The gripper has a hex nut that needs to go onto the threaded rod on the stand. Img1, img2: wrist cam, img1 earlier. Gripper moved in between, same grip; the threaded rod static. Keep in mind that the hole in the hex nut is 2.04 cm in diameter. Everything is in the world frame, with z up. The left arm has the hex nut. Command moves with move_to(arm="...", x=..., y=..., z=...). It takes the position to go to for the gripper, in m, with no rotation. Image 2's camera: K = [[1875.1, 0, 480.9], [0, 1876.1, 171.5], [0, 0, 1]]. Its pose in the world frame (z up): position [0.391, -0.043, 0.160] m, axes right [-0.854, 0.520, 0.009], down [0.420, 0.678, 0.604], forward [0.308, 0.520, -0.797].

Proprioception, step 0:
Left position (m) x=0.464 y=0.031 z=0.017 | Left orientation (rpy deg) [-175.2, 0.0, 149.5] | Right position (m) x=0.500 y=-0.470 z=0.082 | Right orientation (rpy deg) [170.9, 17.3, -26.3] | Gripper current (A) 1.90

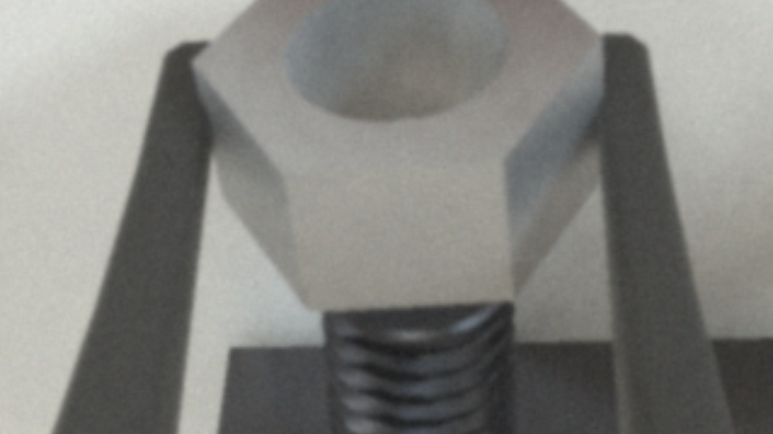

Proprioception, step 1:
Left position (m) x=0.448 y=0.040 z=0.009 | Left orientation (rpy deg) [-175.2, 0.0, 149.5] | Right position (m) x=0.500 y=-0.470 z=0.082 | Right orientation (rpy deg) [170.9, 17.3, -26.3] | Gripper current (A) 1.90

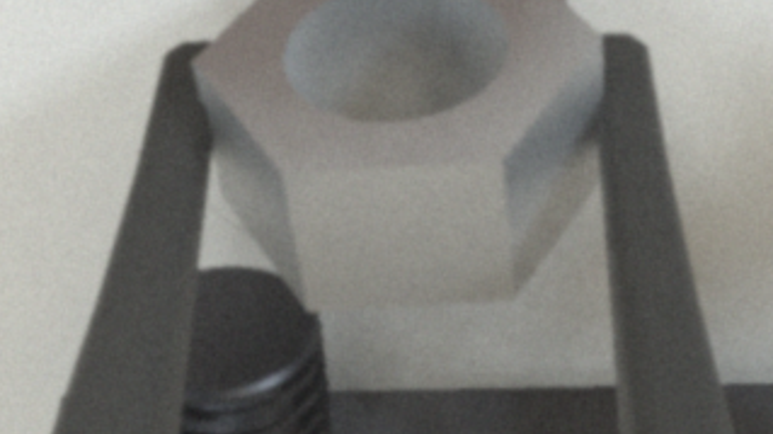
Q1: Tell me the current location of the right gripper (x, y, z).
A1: x=0.500 y=-0.470 z=0.082

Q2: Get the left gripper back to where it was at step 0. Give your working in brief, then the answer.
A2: Now at x=0.448 y=0.040 z=0.009
Move by x=0.016 y=-0.009 z=0.008
x: 0.448 + 0.016 = 0.464
y: 0.040 - 0.009 = 0.031
z: 0.009 + 0.008 = 0.017
Final answer: move_to(arm="left", x=0.464, y=0.031, z=0.017)

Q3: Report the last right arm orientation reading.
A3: [170.9, 17.3, -26.3]
